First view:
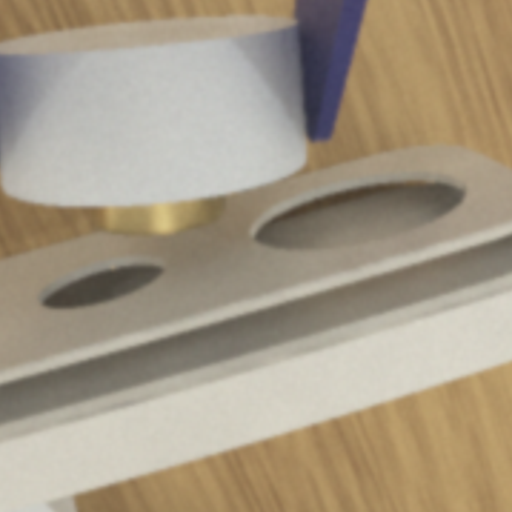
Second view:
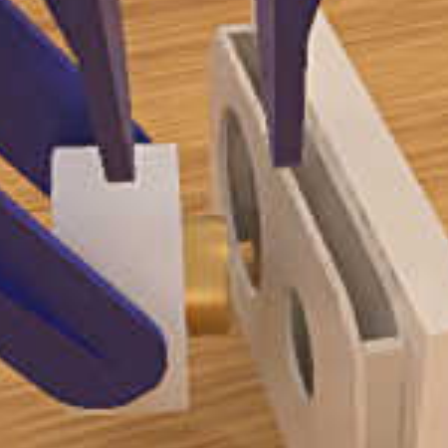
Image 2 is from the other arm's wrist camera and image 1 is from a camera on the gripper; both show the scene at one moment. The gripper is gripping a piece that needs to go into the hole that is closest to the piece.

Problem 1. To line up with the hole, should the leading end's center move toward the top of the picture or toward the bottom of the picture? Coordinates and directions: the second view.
down
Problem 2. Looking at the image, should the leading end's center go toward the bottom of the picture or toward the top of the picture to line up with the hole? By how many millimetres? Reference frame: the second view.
down, 13.6 mm
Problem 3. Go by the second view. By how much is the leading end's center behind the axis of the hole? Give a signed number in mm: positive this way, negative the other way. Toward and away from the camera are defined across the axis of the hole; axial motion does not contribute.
+3.5
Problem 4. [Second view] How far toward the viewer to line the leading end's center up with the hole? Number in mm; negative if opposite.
+3.5
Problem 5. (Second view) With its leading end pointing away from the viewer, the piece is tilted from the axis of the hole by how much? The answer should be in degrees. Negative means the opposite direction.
-7
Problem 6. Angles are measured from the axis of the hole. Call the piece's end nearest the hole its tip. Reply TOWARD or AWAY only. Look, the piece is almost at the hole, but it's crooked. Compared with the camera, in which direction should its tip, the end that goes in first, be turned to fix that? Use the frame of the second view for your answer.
AWAY
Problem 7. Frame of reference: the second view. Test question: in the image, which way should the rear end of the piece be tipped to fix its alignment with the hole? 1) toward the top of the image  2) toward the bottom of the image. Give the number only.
2
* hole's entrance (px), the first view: (101, 281)
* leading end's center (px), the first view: (158, 217)
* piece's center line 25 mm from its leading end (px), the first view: (144, 57)
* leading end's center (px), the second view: (226, 275)
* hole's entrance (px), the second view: (297, 343)
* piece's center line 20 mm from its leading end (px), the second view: (112, 280)
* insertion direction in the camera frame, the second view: [0.96, -0.14, 0.22]
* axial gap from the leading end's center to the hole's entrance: 10.0 mm
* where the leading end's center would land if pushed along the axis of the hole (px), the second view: (281, 267)
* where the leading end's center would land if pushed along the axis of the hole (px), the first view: (174, 276)
